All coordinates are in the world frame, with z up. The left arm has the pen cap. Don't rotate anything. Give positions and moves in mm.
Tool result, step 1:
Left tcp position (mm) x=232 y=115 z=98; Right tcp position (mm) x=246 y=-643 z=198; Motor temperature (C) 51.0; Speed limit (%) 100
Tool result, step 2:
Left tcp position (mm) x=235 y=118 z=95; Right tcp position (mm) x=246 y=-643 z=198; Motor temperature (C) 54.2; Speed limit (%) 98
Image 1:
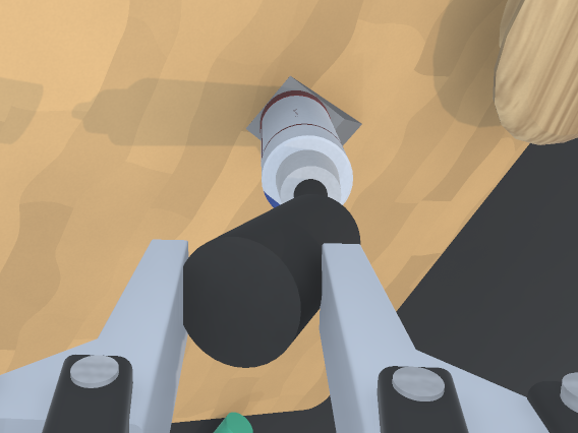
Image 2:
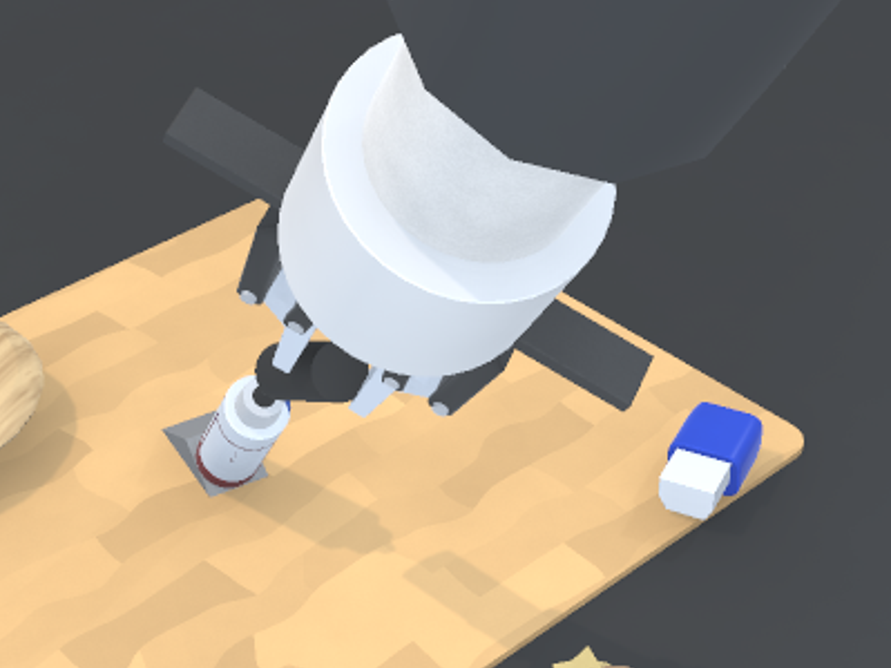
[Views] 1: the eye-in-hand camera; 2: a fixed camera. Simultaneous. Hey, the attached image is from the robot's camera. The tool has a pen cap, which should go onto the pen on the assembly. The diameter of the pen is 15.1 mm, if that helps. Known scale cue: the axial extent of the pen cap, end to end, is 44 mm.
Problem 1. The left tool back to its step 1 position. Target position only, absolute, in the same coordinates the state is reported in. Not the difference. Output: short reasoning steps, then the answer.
Now at x=235 y=118 z=95
Move by x=-3 y=-3 z=3
x: 235 - 3 = 232
y: 118 - 3 = 115
z: 95 + 3 = 98
Final answer: x=232 y=115 z=98
